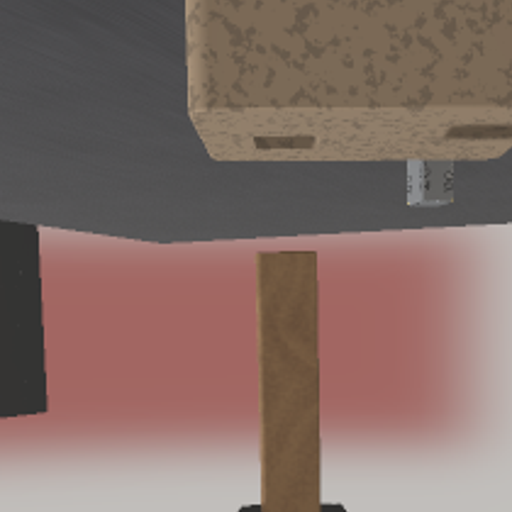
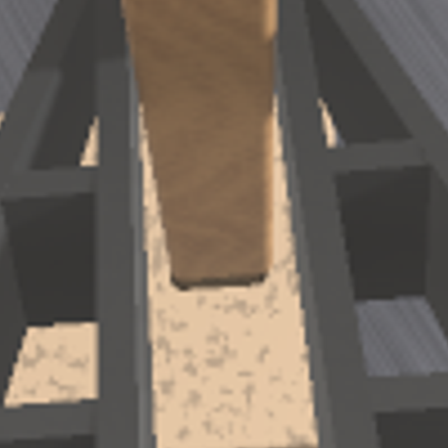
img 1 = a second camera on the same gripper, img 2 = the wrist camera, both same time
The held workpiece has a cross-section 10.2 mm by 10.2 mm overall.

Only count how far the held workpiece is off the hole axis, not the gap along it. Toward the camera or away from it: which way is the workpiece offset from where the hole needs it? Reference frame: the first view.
Toward
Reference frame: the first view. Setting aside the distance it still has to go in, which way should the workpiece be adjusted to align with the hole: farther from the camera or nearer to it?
Farther
